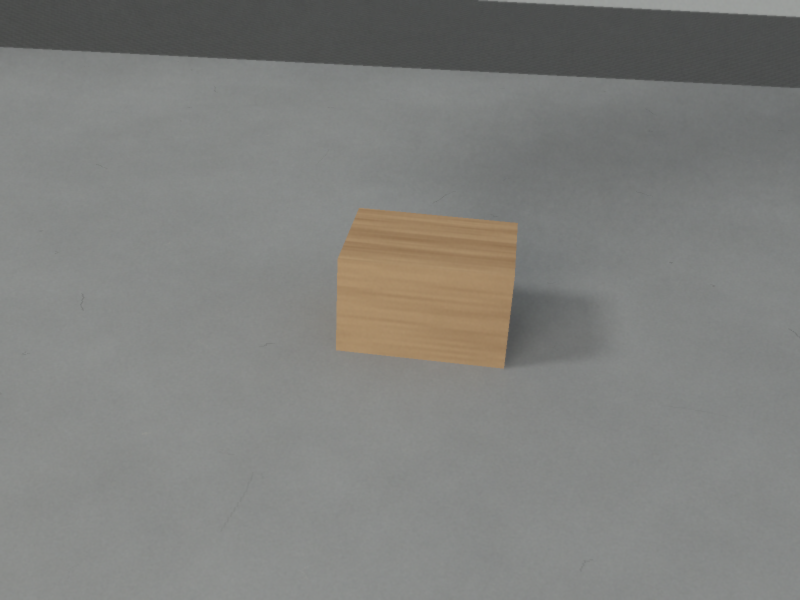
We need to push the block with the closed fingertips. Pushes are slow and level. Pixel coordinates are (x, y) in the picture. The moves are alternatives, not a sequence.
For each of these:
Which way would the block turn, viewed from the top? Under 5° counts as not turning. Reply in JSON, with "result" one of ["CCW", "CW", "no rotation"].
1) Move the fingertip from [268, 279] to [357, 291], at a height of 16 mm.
{"result": "CCW"}
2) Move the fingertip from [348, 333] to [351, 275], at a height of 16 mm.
{"result": "CW"}
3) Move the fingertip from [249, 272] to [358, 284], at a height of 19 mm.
{"result": "CCW"}
